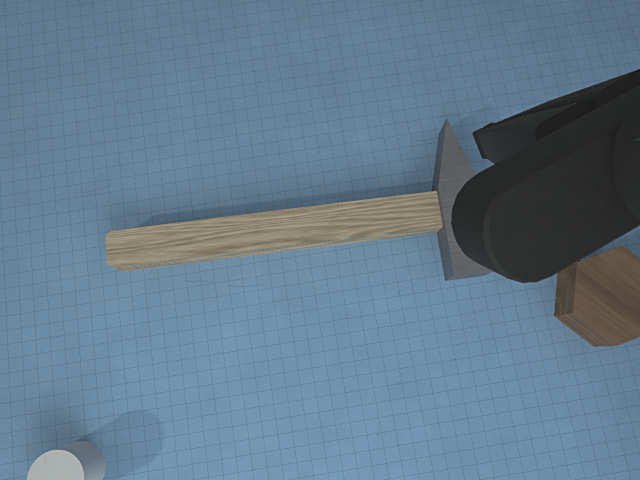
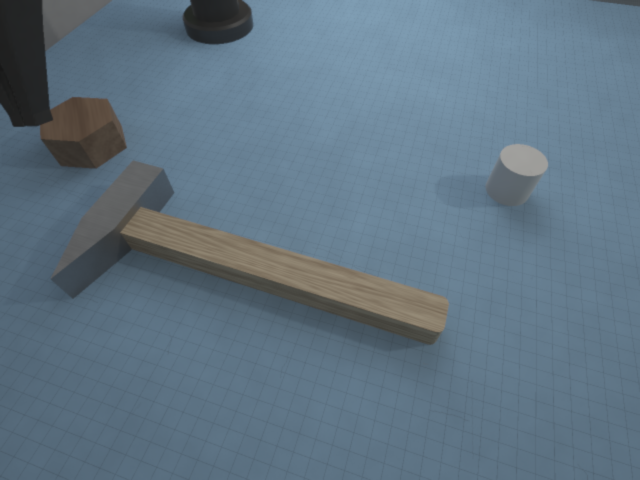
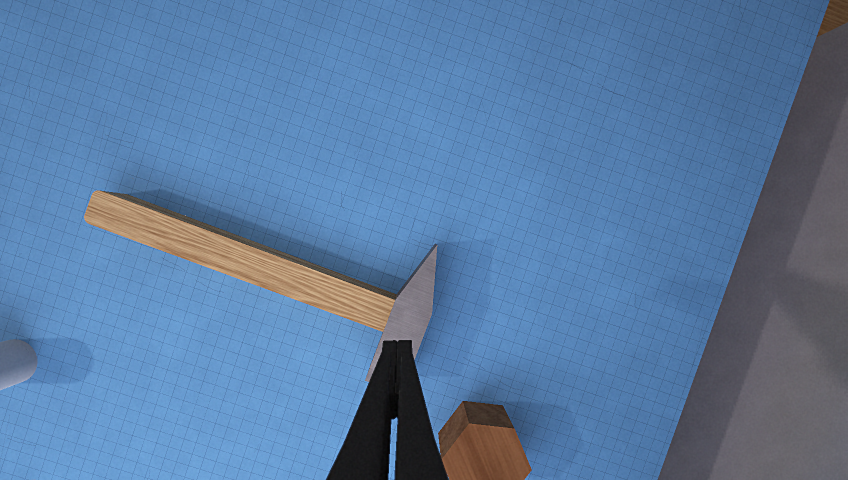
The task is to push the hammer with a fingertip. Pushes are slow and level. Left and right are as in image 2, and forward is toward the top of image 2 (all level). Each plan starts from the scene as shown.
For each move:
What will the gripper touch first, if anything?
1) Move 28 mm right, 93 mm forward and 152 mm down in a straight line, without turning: The hammer
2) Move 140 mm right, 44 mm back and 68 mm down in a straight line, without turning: Nothing
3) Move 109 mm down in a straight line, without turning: The hammer
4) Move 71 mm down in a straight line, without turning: Nothing
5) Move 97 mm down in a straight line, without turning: The hammer
